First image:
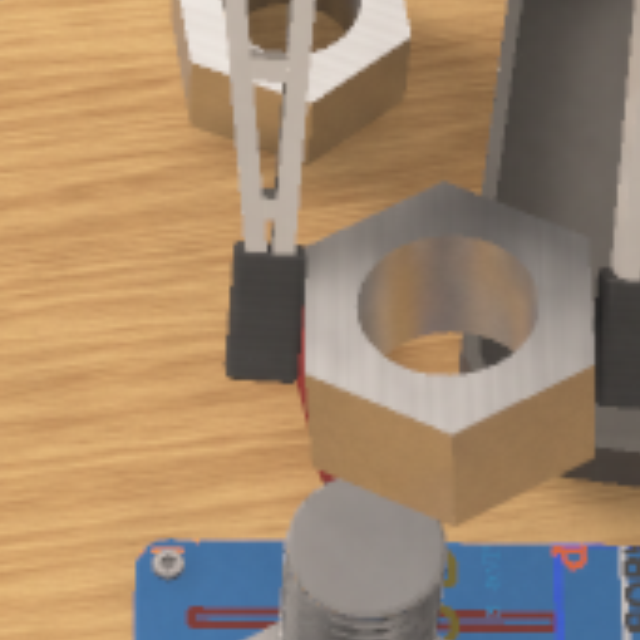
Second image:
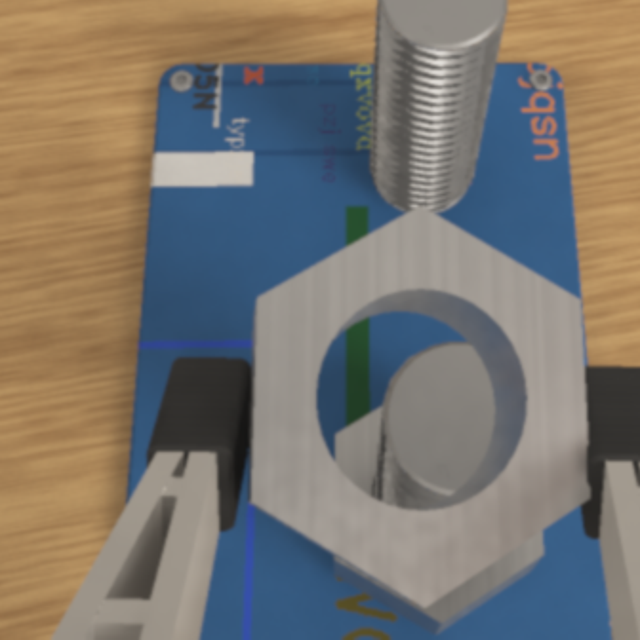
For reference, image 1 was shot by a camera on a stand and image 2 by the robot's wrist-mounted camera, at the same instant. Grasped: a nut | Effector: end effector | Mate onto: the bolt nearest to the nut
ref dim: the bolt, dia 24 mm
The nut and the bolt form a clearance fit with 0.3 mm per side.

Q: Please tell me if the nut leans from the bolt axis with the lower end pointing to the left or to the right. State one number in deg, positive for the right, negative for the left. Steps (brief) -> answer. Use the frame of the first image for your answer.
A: Lower end at (451, 400)
20 mm back along its center line: (448, 306)
If it were straight, that would be at (461, 328)
The difference has a component of 15.5 px to the left
At about 7.48 px/mm, that's 15.5 / 7.48 = 2.1 mm
Its top leans asin(2.1 / 20) = 6° that way, so its lower end points to the right
Answer: +6
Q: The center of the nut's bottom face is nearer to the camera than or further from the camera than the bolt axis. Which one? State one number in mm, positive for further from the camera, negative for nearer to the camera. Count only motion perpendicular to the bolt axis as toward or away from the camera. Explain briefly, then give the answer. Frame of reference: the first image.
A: The first image: lower end at (451, 400), bolt at (366, 543)
The second image: lower end at (401, 408), bolt at (460, 415)
Let g be the gap along the axis, d the offset away from the first image's camera, and s the offset to the right in the first image
s ≈ 9.4 mm
In the first image it looks 20.9 mm out along the axis: 0.45 g + 0.89 d - 0.02 s = 20.9
In the second image it looks -1.4 mm out along the axis: 0.24 g - 0.95 d - 0.2 s = -1.4
Solving: g = 31.9 mm, d = 7.6 mm
Answer: +7.6
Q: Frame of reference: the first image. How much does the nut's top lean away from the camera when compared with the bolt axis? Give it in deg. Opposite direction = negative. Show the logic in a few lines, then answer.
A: Lower end at (451, 400)
20 mm back along its center line: (448, 306)
If it were straight, that would be at (461, 328)
The difference has a component of 21.5 px further from the camera
At about 6.47 px/mm, that's 21.5 / 6.47 = 3.3 mm
Its top leans asin(3.3 / 20) = 9° that way, so its lower end points nearer to the camera
Answer: +9
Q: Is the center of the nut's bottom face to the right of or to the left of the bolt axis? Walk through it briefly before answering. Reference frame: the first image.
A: Lower end at (451, 400), bolt at (366, 543)
Gap along the axis ≈ 31.5 mm
Pushed straight on, it lands at (436, 504)
Its miss has a component of 64.9 px to the right
Scale that way ≈ 6.93 px/mm
Offset = 64.9 / 6.93 = 9.4 mm
Answer: right
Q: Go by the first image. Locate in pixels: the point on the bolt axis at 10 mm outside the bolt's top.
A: (370, 511)
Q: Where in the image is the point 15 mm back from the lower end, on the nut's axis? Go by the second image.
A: (416, 400)
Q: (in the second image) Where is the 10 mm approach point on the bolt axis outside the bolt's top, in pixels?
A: (465, 399)
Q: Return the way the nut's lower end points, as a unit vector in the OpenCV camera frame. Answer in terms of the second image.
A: [-0.14, 0.35, 0.93]
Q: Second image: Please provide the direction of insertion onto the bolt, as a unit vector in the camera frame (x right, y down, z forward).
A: [-0.05, 0.52, 0.86]
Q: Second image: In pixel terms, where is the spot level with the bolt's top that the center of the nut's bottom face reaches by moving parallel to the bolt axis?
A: (393, 461)
